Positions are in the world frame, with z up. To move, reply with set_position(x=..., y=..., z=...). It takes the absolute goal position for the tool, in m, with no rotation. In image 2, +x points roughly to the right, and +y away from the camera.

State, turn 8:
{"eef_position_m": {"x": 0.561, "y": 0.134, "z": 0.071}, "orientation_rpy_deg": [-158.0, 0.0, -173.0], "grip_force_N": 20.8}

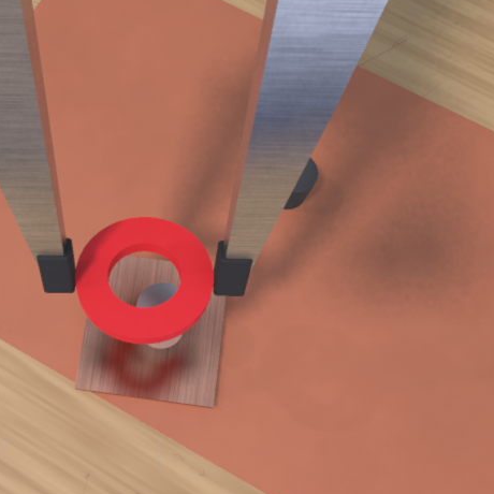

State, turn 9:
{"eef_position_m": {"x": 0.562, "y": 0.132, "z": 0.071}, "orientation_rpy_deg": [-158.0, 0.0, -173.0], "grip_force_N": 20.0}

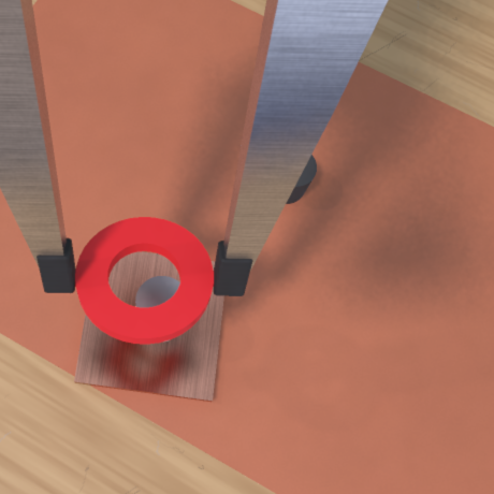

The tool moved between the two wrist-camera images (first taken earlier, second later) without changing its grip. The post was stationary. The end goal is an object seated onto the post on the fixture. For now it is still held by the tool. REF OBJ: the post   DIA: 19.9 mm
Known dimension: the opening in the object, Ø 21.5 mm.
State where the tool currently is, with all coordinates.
{"x": 0.562, "y": 0.132, "z": 0.071}

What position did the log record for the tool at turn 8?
{"x": 0.561, "y": 0.134, "z": 0.071}
